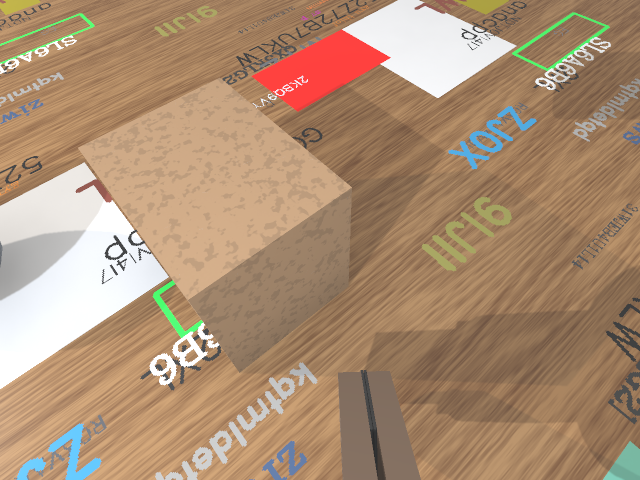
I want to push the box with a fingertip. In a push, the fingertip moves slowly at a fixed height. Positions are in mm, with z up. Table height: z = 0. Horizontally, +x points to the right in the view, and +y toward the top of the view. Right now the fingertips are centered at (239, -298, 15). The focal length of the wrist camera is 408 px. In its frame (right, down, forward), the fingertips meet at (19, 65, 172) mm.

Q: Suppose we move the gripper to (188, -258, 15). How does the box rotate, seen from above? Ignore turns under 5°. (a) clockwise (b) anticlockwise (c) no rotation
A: a

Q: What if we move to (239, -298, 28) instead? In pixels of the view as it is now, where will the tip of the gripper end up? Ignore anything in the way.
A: (365, 386)

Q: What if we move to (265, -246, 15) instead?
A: (409, 284)

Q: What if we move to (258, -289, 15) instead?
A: (406, 372)
